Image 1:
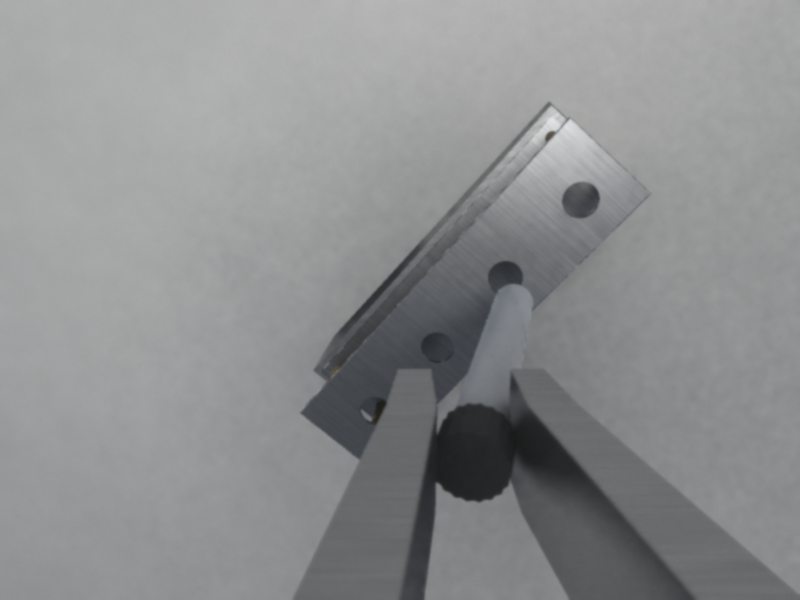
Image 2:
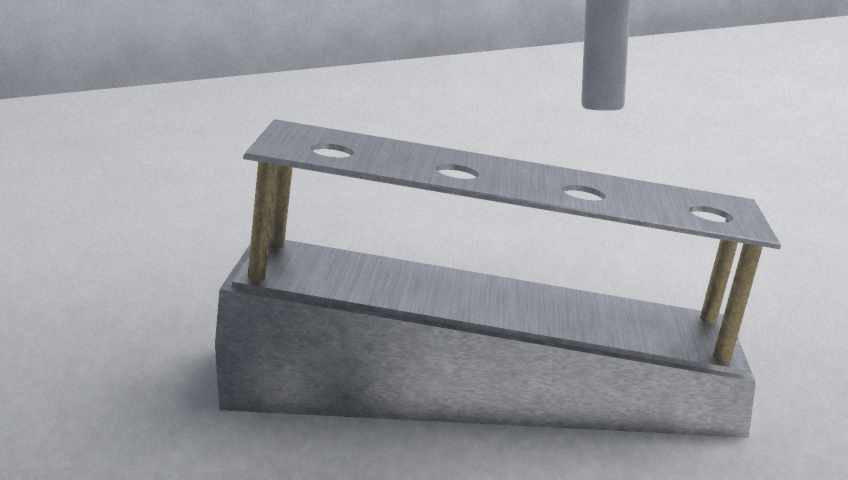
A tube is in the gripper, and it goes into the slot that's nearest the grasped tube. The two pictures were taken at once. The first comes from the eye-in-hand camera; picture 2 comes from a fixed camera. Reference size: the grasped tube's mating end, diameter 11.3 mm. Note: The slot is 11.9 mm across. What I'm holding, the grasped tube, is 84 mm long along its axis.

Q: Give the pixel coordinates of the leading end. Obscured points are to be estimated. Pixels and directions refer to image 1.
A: (513, 300)

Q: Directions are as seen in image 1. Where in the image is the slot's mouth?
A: (505, 277)

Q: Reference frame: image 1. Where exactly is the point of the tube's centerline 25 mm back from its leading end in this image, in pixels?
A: (505, 333)

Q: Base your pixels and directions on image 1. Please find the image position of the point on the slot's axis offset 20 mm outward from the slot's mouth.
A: (510, 295)

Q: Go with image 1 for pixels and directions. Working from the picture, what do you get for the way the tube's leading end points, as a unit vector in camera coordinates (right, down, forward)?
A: [0.27, -0.34, 0.90]

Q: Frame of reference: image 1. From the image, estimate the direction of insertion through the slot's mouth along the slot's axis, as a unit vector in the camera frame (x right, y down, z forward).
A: [0.10, -0.31, 0.95]

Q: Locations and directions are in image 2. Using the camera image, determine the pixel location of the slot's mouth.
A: (583, 192)

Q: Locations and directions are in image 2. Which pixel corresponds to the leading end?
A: (602, 107)

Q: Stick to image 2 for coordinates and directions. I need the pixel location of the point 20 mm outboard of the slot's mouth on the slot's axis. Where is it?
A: (598, 122)

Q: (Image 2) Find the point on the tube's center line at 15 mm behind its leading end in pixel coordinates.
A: (605, 50)

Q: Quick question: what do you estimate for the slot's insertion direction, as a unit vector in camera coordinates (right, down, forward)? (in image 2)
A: [-0.14, 0.92, 0.36]

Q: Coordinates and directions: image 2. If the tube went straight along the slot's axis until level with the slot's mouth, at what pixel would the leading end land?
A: (584, 193)

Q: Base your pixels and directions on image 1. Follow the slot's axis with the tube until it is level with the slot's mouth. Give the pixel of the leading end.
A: (507, 279)

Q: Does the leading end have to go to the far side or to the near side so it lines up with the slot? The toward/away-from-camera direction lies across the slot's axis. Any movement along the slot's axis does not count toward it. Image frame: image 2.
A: far side

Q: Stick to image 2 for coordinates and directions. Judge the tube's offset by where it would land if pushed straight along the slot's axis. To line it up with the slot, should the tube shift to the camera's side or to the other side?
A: the other side

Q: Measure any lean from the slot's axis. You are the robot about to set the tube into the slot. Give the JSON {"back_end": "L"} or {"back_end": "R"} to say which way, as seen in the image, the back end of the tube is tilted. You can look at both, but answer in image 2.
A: {"back_end": "L"}

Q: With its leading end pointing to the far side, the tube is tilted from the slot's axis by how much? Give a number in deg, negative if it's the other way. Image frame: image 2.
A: -5

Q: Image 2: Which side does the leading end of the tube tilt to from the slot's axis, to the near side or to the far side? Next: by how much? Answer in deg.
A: 5° to the near side
